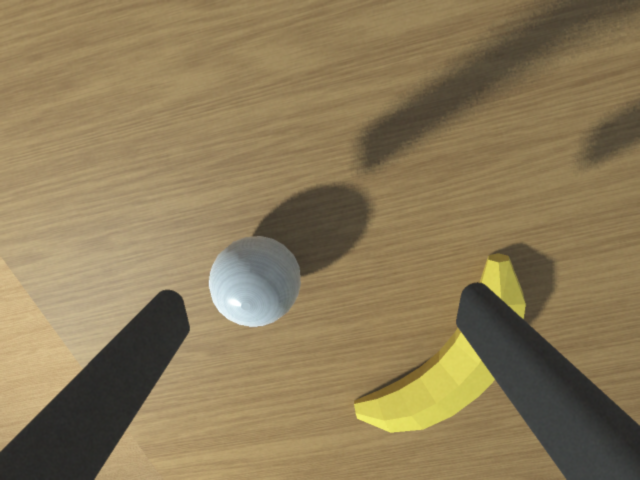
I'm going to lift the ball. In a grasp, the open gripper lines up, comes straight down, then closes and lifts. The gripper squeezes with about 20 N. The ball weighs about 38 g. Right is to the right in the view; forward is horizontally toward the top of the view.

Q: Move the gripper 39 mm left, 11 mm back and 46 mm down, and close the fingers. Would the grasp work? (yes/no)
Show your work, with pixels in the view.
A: Open fingertips: [157, 280] and [345, 275]
Their height above the table: 26 mm
Way in: clear.
The fingers overlap it by 24 mm from their tips.
Width at the pads: 49 mm
Once gripped, the pads press on it about 5° from head-on.
Weight: about 38 g
Center of mass: [256, 280], 2 mm horizontally from the middle of where it's gripped
The pads can hold that.
Answer: yes

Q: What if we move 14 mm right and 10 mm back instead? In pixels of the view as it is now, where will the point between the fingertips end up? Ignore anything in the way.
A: [356, 330]

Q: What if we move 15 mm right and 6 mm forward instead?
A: [362, 296]

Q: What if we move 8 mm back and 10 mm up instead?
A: [322, 346]

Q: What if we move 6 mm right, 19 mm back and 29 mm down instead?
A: [334, 306]
